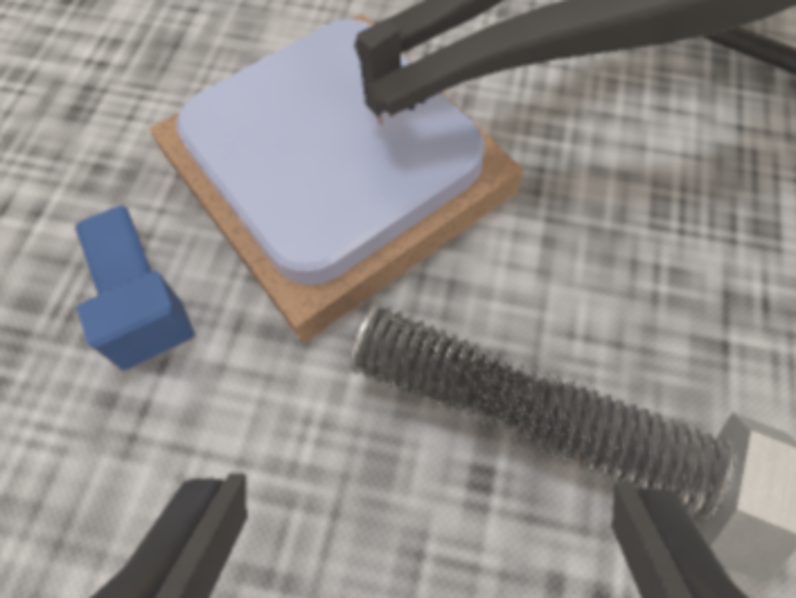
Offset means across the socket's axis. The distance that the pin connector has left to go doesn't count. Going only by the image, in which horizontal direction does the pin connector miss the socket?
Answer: Leftward

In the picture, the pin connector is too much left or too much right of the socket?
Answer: Too much left

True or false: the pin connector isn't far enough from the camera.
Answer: True
